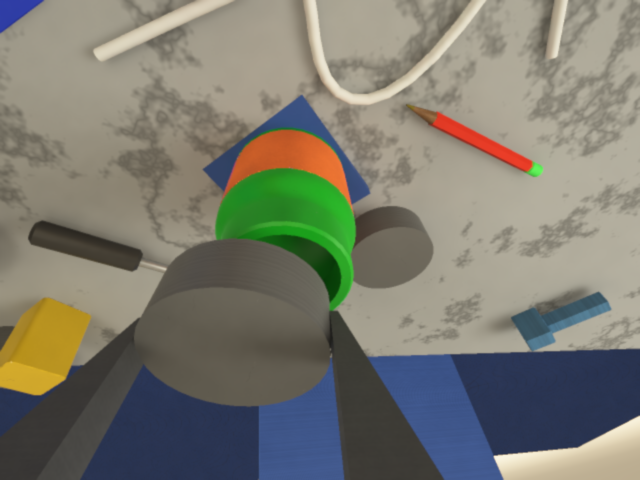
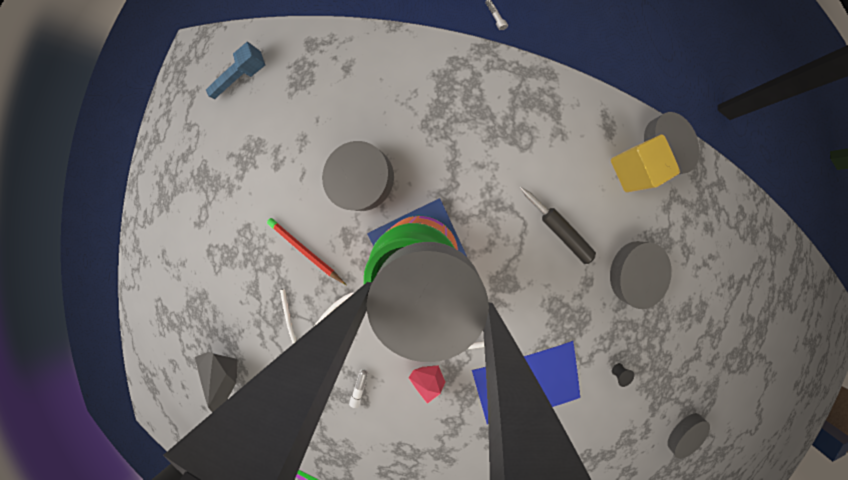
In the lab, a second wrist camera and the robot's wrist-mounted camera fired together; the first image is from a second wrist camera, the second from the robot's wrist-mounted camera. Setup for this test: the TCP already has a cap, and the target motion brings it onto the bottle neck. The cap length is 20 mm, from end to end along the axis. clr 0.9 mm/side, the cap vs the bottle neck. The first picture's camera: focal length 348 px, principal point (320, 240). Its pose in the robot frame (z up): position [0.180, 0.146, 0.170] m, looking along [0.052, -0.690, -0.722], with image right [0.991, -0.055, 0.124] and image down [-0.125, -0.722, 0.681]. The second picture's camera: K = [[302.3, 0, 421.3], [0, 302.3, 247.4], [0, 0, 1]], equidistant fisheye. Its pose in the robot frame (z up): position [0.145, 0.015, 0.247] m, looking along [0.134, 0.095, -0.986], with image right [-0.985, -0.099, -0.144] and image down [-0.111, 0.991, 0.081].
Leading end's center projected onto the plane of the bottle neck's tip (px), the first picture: (250, 282)
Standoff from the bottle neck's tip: 11 mm
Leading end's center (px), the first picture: (246, 304)
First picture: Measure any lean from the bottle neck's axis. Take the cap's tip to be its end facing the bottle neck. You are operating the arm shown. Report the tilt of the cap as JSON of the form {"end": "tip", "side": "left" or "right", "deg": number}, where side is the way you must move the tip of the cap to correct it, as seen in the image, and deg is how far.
{"end": "tip", "side": "left", "deg": 2.8}
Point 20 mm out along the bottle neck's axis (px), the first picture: (281, 325)
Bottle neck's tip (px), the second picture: (407, 284)
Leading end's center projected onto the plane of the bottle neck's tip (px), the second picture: (429, 287)
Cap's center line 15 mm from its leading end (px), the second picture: (427, 306)
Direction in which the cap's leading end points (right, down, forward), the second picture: [0.04, -0.21, 0.98]
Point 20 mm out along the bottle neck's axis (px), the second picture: (402, 297)
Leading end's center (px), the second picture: (428, 294)
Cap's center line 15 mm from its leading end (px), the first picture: (238, 342)
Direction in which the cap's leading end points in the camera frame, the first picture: [0.00, -0.60, 0.80]
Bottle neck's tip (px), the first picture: (284, 281)
